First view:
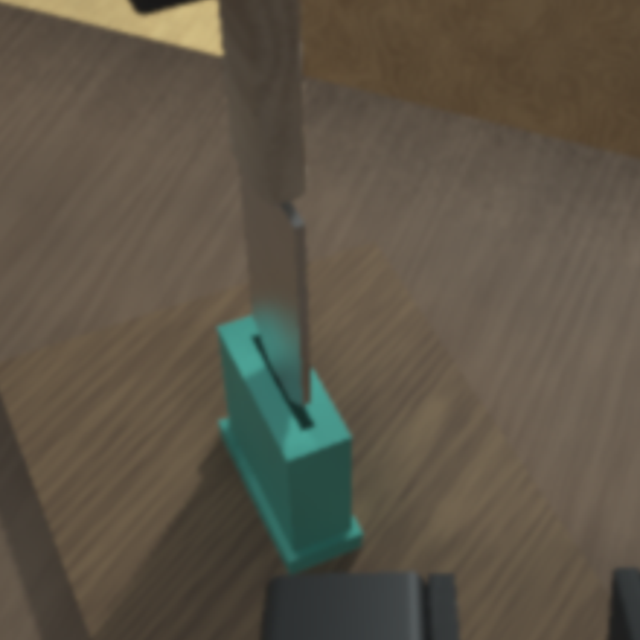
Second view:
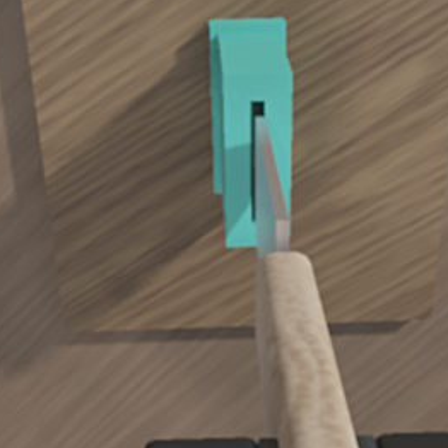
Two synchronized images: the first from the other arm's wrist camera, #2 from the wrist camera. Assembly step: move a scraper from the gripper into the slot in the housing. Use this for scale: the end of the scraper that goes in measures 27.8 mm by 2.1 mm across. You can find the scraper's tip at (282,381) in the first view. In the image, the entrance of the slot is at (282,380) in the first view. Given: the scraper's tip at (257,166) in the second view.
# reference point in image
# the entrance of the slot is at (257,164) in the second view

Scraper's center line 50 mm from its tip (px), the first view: (271,210)
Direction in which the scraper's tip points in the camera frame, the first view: [-0.04, 0.63, 0.77]
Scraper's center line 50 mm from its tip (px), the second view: (277,273)
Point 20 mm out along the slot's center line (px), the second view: (264,201)
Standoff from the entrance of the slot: 0.2 mm
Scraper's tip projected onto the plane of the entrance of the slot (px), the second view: (257,166)
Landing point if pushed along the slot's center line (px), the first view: (282,381)
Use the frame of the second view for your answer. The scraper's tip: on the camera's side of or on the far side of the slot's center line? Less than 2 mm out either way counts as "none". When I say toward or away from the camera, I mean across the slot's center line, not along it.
none
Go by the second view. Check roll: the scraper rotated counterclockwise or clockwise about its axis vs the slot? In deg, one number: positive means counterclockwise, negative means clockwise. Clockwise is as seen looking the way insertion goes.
0
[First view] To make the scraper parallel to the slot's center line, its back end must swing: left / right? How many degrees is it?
0 deg
